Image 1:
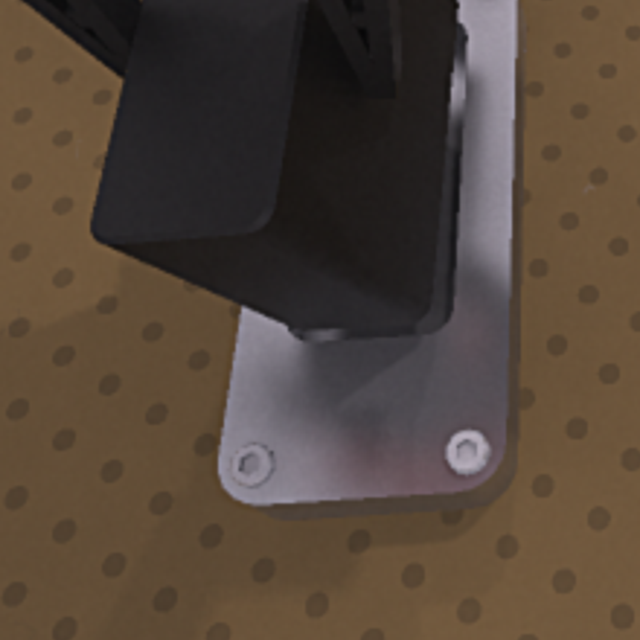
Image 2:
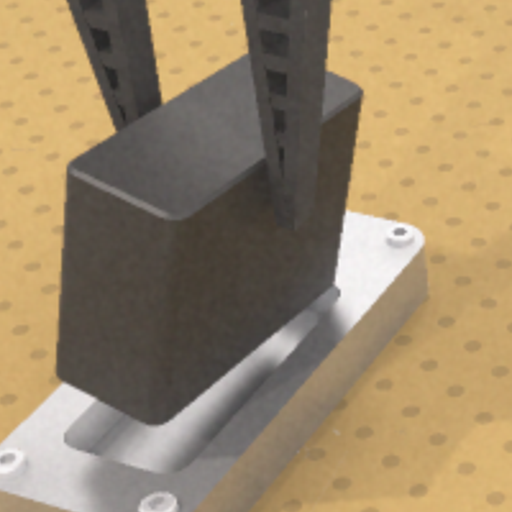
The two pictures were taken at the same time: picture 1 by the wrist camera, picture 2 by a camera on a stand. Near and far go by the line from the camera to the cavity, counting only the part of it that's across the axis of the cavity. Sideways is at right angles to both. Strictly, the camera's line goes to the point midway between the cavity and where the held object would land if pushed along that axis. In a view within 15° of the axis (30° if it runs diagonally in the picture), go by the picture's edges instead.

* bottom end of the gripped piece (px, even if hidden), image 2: (202, 326)
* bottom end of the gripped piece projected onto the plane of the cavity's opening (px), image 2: (207, 356)
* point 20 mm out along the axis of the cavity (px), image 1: (351, 106)
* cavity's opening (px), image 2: (209, 361)
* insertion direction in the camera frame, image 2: [0.02, 0.85, 0.53]
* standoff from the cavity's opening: 7 mm
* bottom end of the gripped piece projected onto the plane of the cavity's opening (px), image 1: (389, 172)
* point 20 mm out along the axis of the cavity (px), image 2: (194, 275)
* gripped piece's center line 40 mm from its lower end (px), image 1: (241, 38)

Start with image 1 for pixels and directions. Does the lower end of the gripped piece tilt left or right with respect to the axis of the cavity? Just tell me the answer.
right
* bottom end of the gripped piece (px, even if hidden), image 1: (379, 152)

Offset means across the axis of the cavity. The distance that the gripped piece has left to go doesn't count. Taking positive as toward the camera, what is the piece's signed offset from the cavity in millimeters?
+2 mm

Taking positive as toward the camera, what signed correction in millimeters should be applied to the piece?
-2 mm
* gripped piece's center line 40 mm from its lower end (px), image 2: (221, 149)
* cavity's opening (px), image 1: (383, 166)

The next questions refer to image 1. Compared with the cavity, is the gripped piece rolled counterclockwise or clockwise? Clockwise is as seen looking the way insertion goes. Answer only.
clockwise

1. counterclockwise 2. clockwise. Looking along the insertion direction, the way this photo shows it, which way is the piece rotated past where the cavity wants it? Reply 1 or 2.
2

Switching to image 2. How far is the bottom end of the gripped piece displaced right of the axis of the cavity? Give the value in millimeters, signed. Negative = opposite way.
0
